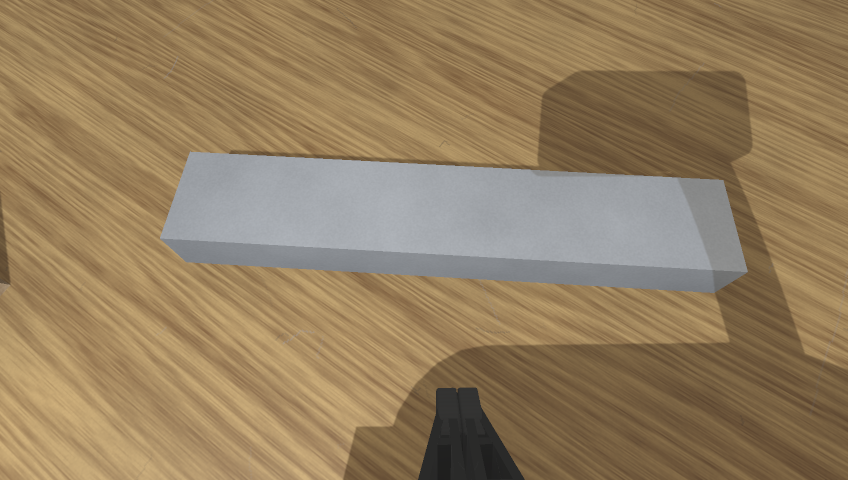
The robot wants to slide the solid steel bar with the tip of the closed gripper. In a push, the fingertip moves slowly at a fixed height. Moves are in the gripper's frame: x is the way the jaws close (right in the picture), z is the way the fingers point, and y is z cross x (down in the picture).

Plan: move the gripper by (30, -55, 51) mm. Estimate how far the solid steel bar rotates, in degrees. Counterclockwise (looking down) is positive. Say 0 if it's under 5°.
23

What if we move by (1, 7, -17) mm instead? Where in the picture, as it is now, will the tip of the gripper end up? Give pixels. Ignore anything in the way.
(466, 475)

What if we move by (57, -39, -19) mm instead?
(728, 303)

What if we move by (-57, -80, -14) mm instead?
(183, 110)
